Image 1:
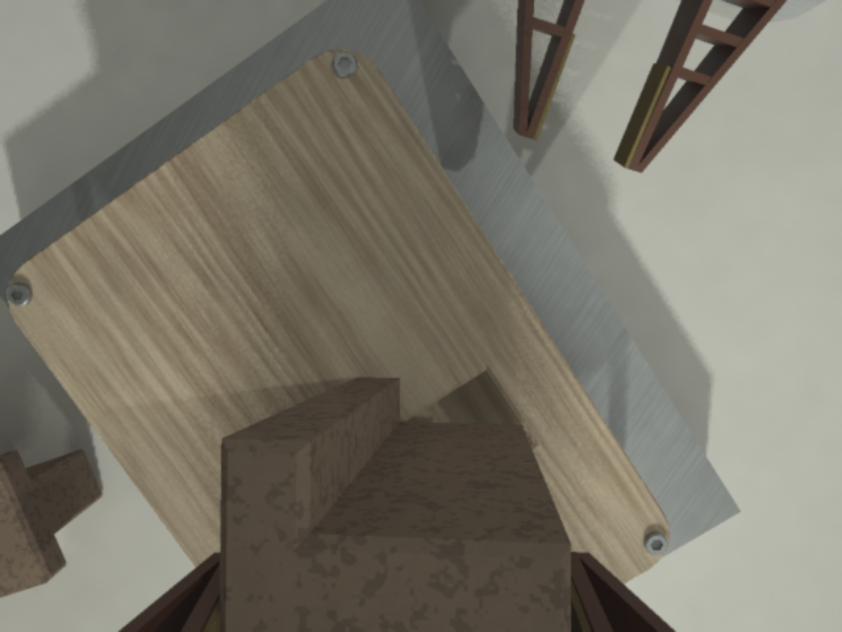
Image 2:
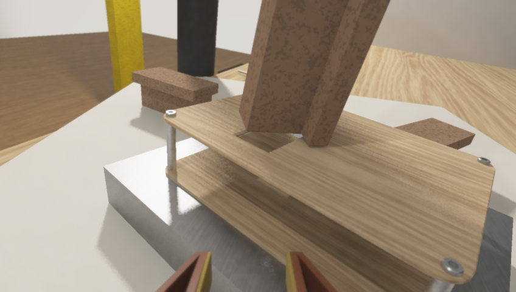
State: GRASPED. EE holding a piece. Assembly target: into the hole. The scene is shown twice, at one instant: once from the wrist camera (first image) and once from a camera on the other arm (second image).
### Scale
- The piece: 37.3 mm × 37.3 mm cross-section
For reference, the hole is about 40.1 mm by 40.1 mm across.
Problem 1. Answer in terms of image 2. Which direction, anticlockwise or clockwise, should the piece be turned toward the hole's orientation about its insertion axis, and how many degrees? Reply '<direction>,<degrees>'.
anticlockwise,33

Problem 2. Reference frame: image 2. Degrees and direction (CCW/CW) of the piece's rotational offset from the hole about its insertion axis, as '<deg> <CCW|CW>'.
33 CW

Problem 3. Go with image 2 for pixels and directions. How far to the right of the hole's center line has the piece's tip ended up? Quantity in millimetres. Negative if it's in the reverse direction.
0

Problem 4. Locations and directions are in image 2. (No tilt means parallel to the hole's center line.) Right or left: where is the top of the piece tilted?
right

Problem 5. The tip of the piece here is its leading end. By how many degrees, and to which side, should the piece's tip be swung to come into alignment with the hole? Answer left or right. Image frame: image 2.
6 degrees, right

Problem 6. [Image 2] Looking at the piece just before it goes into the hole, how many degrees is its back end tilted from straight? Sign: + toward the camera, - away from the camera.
+6°

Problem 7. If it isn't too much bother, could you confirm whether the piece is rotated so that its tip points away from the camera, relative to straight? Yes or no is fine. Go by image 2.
Yes
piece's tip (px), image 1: (438, 460)
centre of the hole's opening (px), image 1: (437, 452)
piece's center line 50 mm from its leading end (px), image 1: (416, 532)
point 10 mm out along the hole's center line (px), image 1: (437, 468)
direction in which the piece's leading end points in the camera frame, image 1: [0.09, 0.01, 1.00]
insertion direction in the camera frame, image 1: [0.03, -0.13, 0.99]
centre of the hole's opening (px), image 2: (277, 131)
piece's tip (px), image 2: (278, 124)
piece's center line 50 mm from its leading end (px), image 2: (309, 19)
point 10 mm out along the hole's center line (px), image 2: (280, 113)
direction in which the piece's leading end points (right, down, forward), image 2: [-0.22, 0.81, 0.55]
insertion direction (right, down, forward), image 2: [-0.12, 0.88, 0.46]
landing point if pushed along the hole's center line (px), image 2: (276, 131)
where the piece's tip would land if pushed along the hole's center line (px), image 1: (438, 454)

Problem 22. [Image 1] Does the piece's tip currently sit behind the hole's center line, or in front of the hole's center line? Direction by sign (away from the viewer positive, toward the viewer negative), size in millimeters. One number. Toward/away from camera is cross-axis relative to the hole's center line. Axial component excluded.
0
